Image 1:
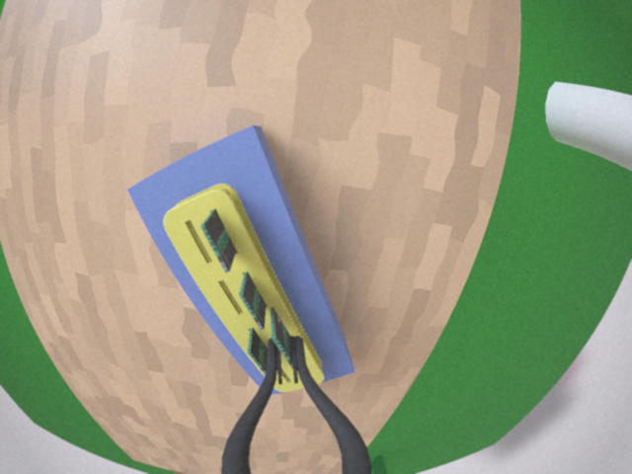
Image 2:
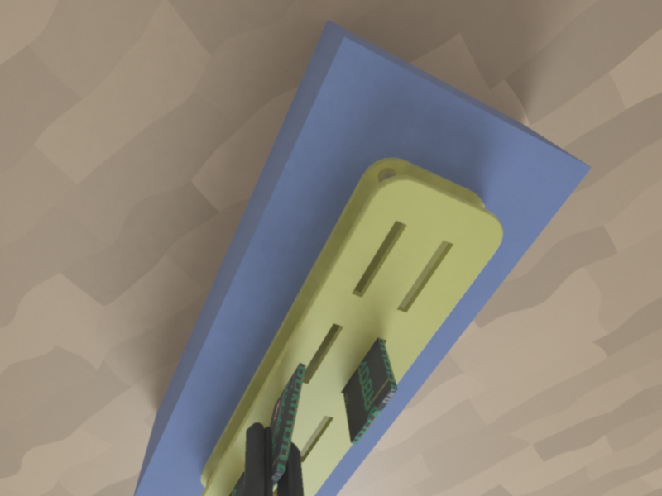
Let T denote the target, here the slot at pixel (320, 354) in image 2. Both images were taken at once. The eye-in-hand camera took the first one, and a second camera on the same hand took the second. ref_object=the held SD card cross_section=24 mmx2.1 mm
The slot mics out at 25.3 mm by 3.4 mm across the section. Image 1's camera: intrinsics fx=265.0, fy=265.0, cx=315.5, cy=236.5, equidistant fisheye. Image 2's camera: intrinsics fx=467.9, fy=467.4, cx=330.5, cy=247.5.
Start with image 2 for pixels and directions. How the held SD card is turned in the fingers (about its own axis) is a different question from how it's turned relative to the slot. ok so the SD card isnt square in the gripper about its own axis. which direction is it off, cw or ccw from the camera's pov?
ccw
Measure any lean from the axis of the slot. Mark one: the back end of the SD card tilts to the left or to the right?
left
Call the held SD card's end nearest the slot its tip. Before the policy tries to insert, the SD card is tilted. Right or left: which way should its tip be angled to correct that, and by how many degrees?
Left, 12 degrees
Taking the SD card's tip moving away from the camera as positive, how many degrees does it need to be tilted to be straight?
6°
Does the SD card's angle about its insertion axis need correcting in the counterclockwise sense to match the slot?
No.
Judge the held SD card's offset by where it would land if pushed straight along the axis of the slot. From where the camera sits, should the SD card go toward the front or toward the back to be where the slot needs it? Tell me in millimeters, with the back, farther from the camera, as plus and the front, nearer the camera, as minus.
-8 mm
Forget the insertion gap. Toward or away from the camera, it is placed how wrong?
Too far away from the camera
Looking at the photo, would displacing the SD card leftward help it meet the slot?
No
